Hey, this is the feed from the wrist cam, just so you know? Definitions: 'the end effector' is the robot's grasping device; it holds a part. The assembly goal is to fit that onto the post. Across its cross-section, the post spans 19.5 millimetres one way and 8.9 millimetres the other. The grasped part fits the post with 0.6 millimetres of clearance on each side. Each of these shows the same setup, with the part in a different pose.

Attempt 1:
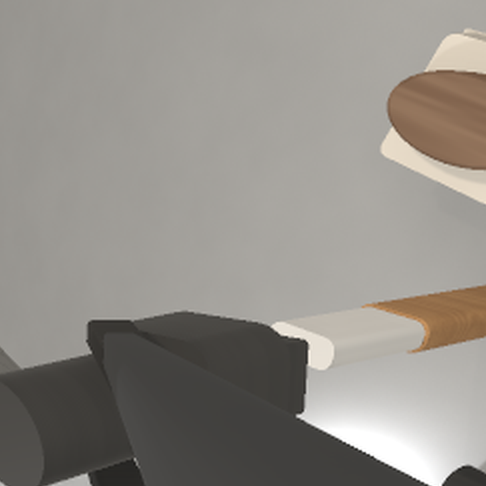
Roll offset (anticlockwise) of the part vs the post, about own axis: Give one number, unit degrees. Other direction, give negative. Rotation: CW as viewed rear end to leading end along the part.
10

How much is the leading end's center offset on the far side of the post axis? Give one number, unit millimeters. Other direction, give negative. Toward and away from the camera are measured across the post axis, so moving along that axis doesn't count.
-2

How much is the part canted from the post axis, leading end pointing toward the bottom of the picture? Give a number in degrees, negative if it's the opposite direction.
-3

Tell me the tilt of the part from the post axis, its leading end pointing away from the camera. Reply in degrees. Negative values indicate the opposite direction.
2

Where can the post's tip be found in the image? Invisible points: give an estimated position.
(299, 345)

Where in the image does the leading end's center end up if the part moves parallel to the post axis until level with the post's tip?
(310, 354)

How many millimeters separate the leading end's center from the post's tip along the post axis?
20 mm

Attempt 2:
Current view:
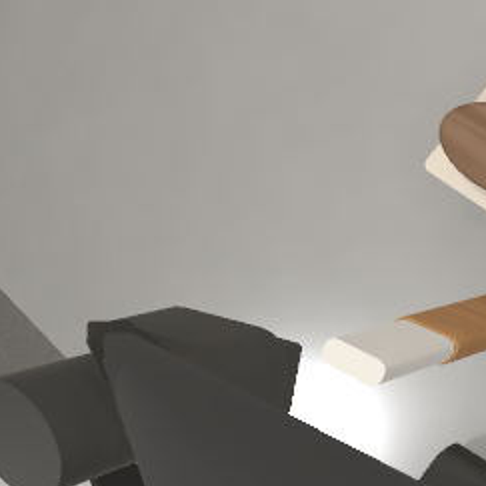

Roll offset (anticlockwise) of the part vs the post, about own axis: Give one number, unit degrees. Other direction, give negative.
12

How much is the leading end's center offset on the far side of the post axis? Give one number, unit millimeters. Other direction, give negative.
-9

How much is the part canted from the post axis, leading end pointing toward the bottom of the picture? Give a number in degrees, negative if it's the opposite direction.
-2

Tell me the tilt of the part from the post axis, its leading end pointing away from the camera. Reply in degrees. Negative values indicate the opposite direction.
4

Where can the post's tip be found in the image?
(352, 361)

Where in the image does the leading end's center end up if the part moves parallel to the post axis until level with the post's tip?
(370, 328)

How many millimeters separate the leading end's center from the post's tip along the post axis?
54 mm

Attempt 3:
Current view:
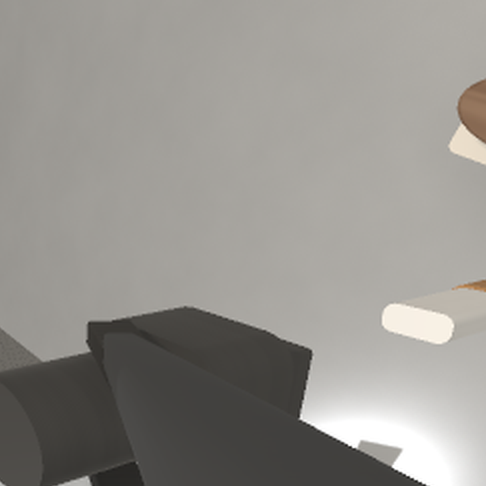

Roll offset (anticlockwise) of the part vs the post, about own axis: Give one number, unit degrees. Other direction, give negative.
0

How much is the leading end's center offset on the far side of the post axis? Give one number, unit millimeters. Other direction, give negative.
0

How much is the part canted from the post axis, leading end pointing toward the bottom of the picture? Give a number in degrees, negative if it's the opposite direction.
0

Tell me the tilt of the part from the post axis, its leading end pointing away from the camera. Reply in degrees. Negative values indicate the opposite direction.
0

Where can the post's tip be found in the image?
(415, 323)

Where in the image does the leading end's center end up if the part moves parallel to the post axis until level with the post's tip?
(415, 323)

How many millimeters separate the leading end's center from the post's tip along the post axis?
69 mm

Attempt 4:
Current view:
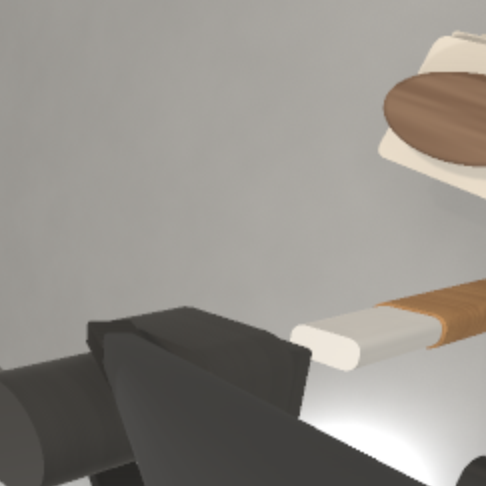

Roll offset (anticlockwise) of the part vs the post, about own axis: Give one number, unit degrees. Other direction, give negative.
0

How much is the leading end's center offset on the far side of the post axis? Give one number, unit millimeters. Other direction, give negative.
0

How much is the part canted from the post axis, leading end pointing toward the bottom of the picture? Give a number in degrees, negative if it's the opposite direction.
0

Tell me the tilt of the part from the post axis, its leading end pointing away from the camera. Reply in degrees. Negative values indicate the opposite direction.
0

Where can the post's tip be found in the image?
(323, 347)

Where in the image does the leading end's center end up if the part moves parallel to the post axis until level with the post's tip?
(323, 347)

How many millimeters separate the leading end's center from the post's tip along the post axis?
27 mm

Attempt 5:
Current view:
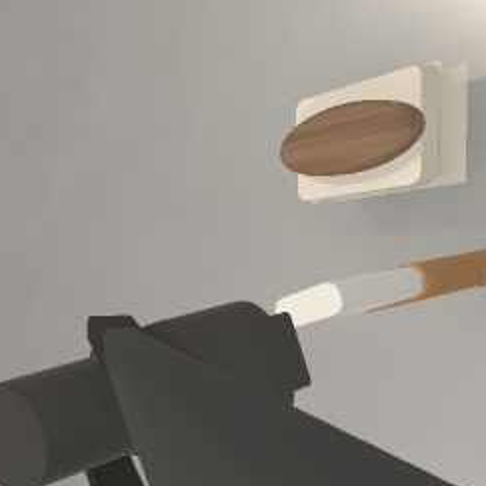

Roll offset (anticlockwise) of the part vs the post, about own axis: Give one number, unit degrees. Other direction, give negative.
-3

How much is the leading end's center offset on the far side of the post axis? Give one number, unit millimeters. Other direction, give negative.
-1

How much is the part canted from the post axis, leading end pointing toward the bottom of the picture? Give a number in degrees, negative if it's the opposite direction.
-2

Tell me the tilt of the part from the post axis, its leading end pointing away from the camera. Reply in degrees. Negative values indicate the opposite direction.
0

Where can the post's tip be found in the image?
(306, 306)

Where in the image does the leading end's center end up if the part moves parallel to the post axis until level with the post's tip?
(320, 340)

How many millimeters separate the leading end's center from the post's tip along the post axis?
28 mm

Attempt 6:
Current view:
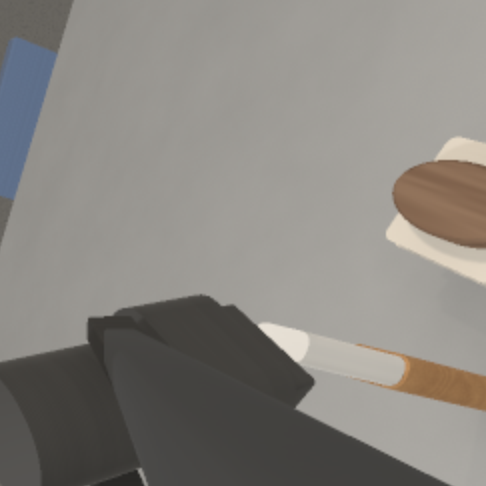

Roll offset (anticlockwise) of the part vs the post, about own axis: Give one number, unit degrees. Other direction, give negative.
-30

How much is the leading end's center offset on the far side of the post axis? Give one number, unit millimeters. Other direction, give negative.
-12

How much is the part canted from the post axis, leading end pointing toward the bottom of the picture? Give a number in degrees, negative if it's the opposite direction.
-19

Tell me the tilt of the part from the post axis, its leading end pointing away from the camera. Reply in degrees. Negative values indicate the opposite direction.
9

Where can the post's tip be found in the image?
(278, 342)

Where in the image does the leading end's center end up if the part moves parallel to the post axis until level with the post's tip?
(304, 377)

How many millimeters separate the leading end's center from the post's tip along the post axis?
17 mm

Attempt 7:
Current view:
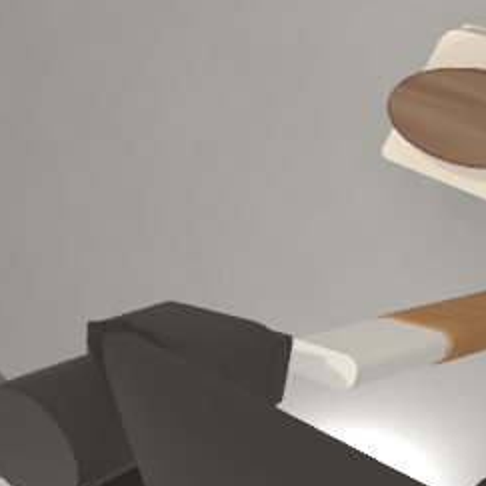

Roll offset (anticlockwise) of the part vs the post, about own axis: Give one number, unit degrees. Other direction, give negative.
0

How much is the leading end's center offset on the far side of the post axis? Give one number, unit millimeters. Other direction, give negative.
11

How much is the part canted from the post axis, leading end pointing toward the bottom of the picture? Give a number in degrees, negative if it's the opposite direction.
-6

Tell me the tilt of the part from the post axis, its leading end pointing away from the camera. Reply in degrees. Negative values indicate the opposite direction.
8

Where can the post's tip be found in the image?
(317, 363)

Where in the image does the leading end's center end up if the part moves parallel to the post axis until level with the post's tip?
(271, 345)

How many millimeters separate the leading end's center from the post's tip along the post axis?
14 mm

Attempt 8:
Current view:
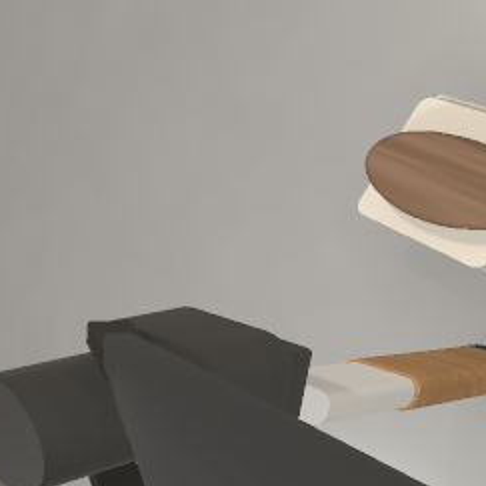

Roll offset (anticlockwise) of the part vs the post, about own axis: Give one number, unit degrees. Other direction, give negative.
-1

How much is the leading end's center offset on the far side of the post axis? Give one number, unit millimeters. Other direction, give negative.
3

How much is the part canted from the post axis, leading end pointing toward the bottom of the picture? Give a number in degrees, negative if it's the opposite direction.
-6

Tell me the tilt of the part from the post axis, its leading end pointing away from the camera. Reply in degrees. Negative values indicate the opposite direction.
-3

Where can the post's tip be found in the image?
(291, 397)

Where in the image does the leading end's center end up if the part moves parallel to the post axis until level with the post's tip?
(276, 363)

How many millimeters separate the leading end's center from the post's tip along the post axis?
9 mm
